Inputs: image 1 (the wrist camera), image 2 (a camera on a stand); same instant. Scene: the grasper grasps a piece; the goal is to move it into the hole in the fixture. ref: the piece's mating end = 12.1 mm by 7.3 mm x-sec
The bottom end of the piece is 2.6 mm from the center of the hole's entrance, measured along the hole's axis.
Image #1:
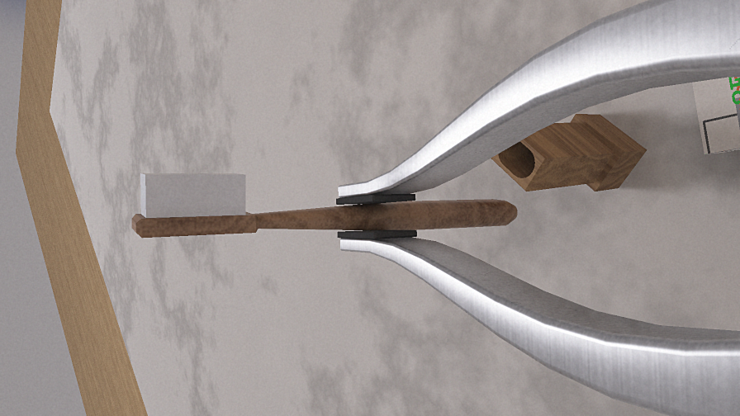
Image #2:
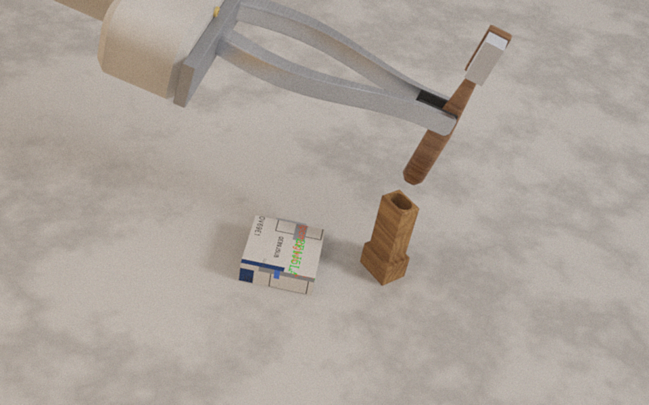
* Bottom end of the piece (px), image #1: (509, 211)
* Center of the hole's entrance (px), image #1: (516, 157)
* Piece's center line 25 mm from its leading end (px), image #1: (436, 214)
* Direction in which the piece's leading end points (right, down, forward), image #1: [0.89, -0.03, 0.45]
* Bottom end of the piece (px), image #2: (410, 180)
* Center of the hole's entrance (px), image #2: (400, 201)
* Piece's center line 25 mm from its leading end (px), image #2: (429, 149)
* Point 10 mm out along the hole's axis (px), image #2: (404, 186)
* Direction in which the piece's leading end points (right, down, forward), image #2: [-0.32, 0.63, 0.71]
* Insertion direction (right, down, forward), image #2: [-0.15, 0.75, 0.65]
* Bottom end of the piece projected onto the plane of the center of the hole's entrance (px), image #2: (409, 184)
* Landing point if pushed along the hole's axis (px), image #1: (514, 211)

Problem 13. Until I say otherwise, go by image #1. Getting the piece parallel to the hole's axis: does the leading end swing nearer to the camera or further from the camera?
Further

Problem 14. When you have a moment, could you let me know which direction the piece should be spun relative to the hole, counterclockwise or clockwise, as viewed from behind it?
Clockwise

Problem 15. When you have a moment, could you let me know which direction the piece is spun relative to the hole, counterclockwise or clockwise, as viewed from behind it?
Counterclockwise

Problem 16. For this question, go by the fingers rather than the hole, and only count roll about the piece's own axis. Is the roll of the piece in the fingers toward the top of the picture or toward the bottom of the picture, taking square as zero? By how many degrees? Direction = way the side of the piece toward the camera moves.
6.5° down

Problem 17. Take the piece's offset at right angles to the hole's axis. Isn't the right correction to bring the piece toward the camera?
Yes

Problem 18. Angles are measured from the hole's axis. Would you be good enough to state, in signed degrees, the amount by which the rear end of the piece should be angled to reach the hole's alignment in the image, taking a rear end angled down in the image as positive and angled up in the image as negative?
+4.6°
